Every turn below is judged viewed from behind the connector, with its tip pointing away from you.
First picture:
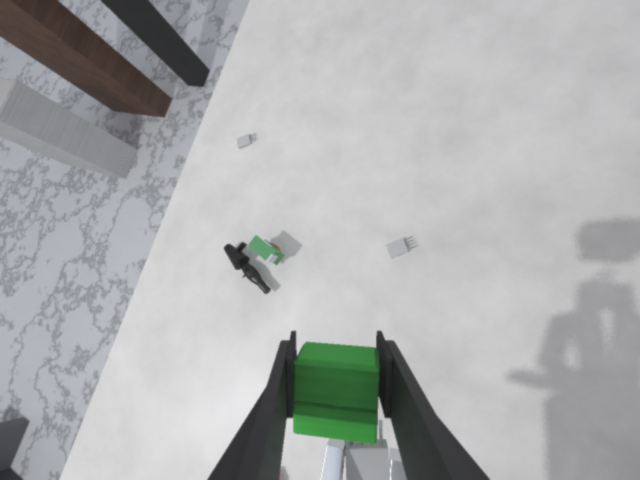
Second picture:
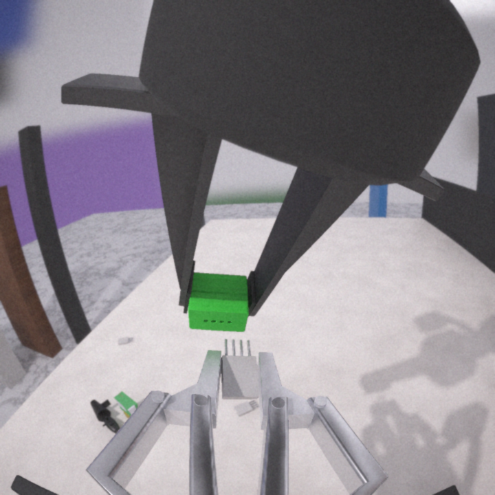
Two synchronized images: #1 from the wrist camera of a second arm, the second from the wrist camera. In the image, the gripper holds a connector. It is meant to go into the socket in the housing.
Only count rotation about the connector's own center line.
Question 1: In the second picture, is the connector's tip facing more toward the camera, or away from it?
Away
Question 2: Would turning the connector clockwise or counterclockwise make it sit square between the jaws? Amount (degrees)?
11.0° counterclockwise
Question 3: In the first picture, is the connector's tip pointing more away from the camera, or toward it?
Toward
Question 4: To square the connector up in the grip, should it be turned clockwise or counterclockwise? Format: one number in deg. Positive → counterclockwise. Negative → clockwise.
11.0
